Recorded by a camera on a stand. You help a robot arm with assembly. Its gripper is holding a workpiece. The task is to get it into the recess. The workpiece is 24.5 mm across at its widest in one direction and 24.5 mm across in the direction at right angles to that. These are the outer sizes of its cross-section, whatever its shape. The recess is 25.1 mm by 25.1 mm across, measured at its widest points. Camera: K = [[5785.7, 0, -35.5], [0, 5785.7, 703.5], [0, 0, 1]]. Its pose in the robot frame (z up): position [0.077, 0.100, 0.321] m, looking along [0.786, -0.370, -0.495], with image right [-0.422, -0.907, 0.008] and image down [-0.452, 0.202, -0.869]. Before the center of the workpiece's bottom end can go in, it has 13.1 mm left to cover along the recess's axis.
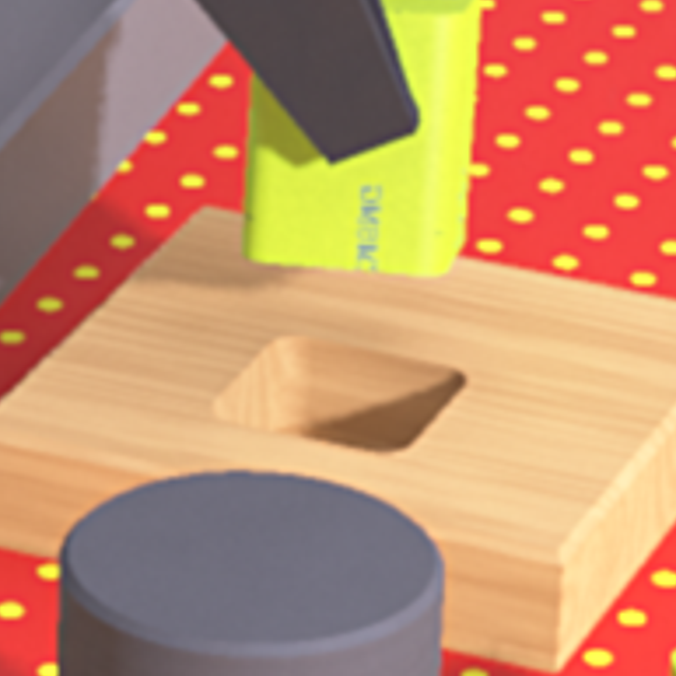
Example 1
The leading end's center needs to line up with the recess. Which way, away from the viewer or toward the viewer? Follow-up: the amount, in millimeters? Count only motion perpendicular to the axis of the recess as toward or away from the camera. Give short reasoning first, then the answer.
Leading end at (353, 247), recess at (340, 393)
Gap along the axis ≈ 13.1 mm
Pushed straight in, it lands at (348, 347)
Its miss has a component of 47.1 px away from the viewer
Scale that way ≈ 3.72 px/mm
Offset = 47.1 / 3.72 = 12.7 mm
Answer: 12.7 mm toward

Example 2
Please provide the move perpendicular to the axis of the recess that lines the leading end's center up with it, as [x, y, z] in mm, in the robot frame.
[-10.7, 6.8, 0.0]

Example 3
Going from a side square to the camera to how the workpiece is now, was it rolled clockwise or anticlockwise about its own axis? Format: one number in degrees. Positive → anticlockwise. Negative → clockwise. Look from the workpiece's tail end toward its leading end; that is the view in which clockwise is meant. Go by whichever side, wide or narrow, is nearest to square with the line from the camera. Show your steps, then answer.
Across its leading end, its midline runs from (251, 239) to (455, 256)
Square to the camera, that would run from (250, 241) to (456, 254)
So it's rolled about 6° clockwise
Answer: -6

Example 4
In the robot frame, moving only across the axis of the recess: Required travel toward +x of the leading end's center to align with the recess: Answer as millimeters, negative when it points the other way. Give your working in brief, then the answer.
Move to the right ≈ -0.7 mm, along [-0.49, -0.87, 0.00]
Move away from the viewer ≈ -12.7 mm, along [0.87, -0.49, 0.00]
x: -0.7 × -0.49 + -12.7 × 0.87 = -10.7 mm
Answer: -10.7

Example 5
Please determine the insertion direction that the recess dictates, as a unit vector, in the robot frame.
[0.00, 0.00, -1.00]

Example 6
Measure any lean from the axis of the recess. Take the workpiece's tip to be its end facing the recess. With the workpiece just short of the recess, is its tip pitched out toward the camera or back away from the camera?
Out toward the camera

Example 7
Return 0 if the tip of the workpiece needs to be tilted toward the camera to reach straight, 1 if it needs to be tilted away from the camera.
1

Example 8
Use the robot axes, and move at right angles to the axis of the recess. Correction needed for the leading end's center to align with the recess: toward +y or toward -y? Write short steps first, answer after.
Move to the right ≈ -0.7 mm, along [-0.49, -0.87, 0.00]
Move away from the viewer ≈ -12.7 mm, along [0.87, -0.49, 0.00]
y: -0.7 × -0.87 + -12.7 × -0.49 = 6.8 mm
Answer: +y

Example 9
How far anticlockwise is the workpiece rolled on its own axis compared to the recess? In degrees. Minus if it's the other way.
14

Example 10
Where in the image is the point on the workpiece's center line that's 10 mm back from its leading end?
(358, 165)

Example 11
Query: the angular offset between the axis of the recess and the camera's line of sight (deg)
64

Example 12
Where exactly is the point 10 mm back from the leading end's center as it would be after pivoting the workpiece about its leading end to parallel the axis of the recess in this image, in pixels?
(356, 171)
